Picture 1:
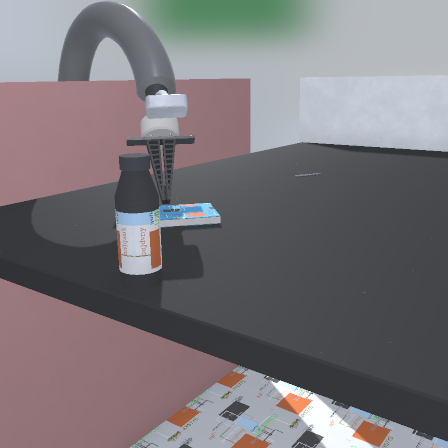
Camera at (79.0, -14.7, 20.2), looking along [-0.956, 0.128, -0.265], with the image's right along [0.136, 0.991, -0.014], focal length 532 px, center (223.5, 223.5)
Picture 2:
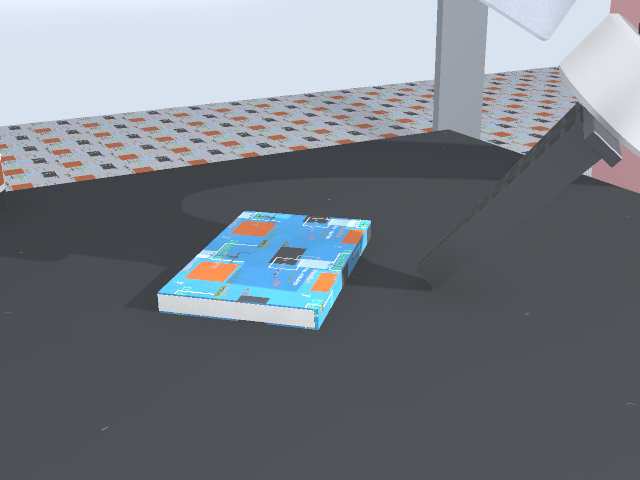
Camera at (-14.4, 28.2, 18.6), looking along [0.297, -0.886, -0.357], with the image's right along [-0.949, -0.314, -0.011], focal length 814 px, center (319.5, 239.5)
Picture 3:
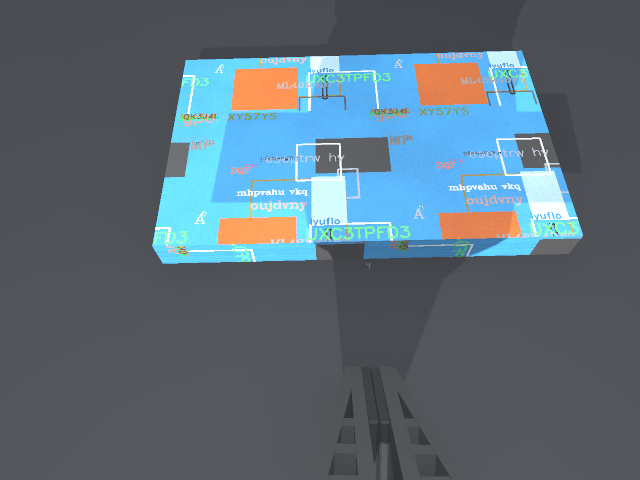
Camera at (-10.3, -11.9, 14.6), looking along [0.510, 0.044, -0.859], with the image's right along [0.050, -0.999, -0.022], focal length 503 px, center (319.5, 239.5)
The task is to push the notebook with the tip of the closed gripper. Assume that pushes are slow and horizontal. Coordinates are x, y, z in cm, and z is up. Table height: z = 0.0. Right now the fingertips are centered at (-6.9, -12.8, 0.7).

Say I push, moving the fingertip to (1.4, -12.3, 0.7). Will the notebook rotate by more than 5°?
No

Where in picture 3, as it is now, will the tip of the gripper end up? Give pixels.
(356, 157)

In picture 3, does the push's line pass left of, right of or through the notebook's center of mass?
Through it

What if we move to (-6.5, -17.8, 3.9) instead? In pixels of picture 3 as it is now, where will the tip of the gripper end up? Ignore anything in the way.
(612, 347)
